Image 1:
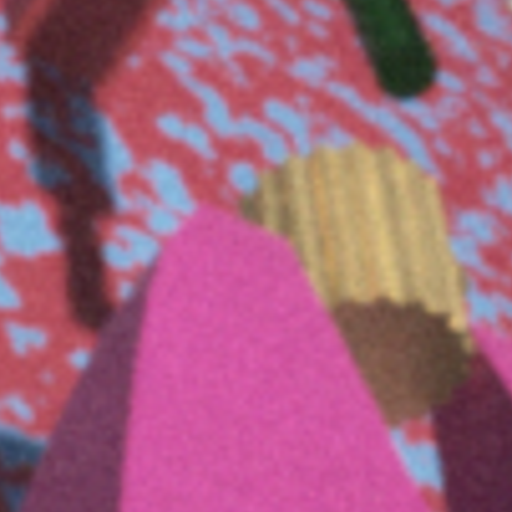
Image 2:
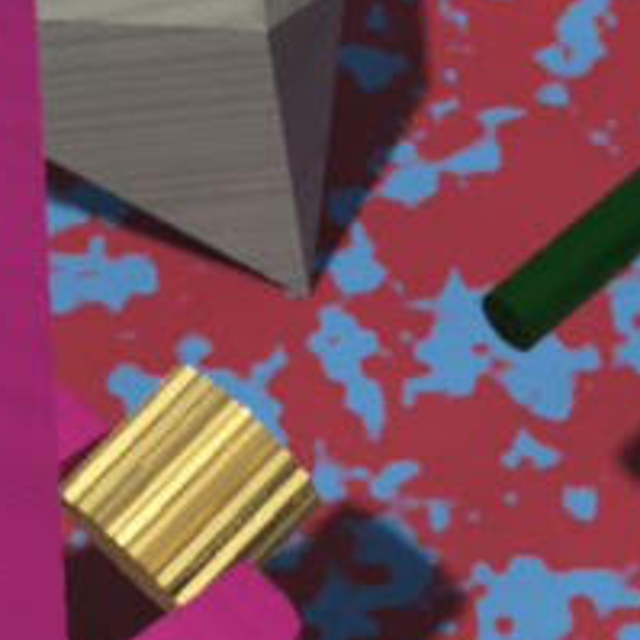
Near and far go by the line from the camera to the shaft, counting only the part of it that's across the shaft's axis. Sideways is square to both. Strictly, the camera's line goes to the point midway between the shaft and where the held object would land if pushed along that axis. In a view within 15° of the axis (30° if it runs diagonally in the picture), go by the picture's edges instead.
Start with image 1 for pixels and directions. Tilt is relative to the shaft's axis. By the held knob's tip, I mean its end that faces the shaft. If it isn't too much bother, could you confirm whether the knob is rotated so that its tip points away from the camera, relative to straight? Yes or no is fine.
No
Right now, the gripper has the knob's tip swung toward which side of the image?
Right
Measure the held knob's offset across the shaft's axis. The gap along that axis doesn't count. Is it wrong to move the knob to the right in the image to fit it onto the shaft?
No
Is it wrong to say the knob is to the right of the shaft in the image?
Yes
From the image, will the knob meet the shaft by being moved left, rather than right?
No
